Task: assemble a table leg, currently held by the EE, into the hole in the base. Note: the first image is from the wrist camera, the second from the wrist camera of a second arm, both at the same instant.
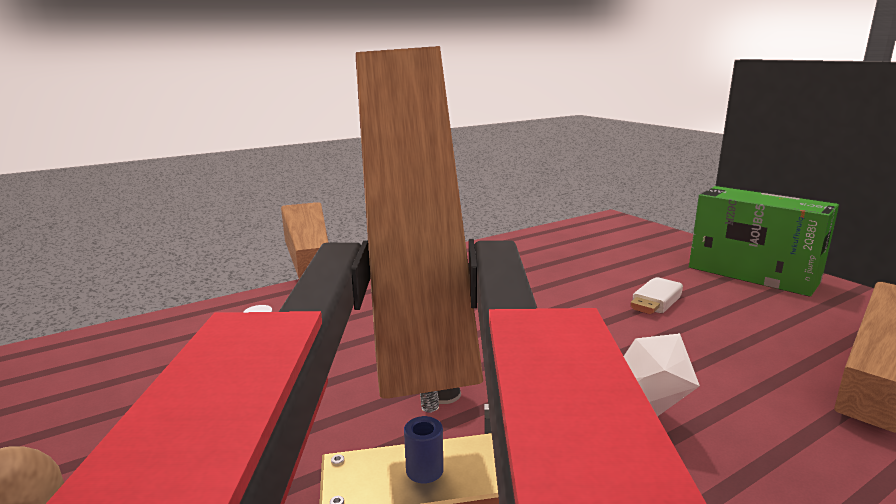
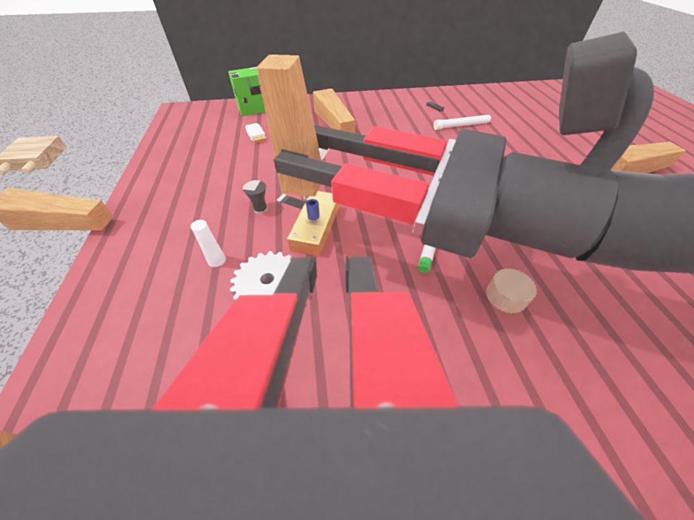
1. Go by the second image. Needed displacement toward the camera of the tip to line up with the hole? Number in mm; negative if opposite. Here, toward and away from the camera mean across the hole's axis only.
5.4
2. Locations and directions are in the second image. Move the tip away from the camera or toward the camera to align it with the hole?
toward
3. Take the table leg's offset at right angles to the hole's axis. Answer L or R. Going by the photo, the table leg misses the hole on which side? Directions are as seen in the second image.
L
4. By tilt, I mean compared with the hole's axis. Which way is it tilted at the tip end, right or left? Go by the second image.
right
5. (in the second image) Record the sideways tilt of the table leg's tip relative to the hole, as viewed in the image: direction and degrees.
Right, 4°
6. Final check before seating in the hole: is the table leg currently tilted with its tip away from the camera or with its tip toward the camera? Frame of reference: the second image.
It is tilted with its tip 2° away from the camera.
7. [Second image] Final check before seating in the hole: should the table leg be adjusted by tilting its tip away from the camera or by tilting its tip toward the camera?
It should be adjusted by tilting its tip 2° toward the camera.
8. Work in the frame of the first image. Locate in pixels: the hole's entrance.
(423, 427)
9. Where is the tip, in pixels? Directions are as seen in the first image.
(430, 407)
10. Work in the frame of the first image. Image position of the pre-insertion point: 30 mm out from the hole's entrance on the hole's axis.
(420, 345)
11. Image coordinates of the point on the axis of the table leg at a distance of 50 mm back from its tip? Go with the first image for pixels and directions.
(416, 265)
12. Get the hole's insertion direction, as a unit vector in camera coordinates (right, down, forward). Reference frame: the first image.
[0.01, 0.94, 0.34]
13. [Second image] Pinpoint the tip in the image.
(306, 197)
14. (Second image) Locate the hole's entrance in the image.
(312, 202)
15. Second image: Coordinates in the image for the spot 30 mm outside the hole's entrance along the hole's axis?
(309, 174)
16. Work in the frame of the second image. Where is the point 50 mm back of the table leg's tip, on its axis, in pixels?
(296, 148)
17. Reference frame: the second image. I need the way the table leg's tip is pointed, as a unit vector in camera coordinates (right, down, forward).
[0.05, 0.60, 0.79]
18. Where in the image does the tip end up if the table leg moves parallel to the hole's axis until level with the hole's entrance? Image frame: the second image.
(306, 199)
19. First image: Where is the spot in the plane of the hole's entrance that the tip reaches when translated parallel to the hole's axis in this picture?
(430, 414)
